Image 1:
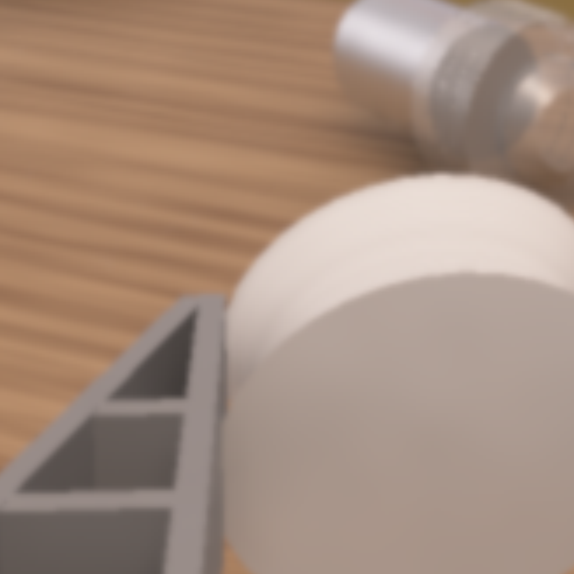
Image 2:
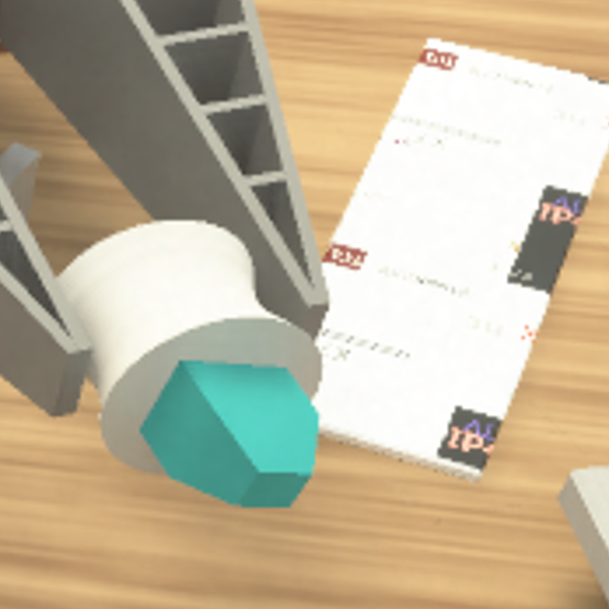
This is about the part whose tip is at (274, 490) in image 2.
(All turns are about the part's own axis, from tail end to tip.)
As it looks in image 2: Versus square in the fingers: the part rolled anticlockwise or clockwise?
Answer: Clockwise
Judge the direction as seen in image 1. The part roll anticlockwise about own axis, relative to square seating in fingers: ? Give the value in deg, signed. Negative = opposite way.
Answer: 16
